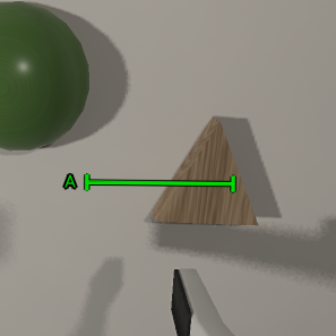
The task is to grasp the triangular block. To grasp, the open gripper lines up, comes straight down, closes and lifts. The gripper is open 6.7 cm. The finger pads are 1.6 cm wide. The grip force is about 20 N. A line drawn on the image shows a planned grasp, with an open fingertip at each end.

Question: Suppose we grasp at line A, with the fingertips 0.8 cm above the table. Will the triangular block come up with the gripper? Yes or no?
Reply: No
